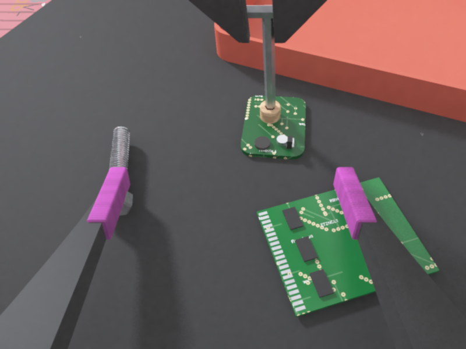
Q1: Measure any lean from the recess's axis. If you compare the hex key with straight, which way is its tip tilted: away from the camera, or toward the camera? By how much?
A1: Away from the camera, 5 degrees
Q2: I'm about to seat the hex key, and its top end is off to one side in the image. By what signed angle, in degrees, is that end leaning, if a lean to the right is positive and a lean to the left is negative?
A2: -2°
